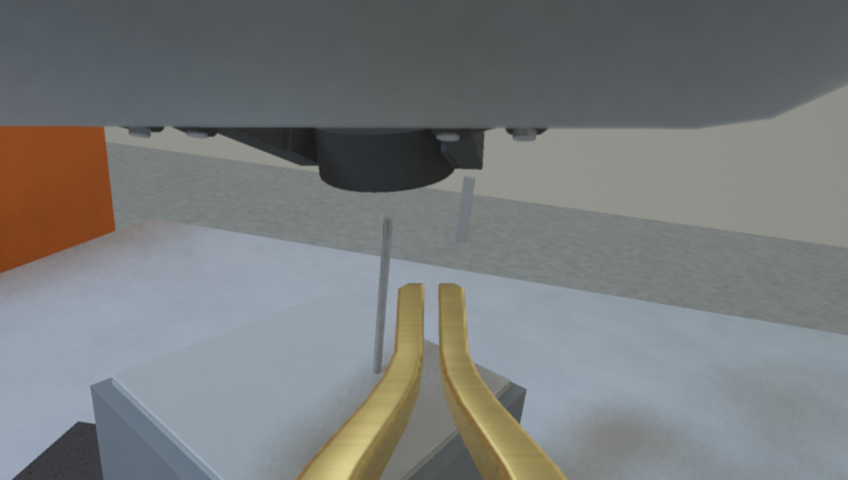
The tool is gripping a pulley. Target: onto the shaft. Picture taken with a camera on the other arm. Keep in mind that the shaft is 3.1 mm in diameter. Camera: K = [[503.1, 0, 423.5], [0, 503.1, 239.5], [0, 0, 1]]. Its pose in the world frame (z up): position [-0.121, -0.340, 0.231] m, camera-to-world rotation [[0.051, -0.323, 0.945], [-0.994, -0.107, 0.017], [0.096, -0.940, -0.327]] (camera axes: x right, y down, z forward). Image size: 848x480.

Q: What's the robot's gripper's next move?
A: Swing the pulley's top 8.1° right and 4.9° away from the camera, pivoting on its bottom. Shift the pulley 1 mm right and 1 mm toward the camera. Then guide it straight on.
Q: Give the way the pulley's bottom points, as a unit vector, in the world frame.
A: [0.10, -0.13, -0.99]
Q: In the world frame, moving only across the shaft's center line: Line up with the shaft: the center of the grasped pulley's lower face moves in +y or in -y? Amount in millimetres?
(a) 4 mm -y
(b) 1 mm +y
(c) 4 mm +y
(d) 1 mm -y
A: d
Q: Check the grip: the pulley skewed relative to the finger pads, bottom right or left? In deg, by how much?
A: 0.0°
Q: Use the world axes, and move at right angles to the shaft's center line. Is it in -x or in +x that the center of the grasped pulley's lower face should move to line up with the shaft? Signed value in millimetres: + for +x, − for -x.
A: -1
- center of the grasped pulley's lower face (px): (388, 171)
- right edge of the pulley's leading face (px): (455, 167)
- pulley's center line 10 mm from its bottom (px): (385, 140)
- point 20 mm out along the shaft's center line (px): (393, 156)
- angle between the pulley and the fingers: 63.0°
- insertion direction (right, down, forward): [-0.10, 0.94, 0.33]
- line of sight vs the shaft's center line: 73.0°
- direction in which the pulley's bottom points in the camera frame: [0.04, 0.91, 0.41]
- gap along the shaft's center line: 15 mm
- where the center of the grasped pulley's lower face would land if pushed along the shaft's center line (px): (384, 216)
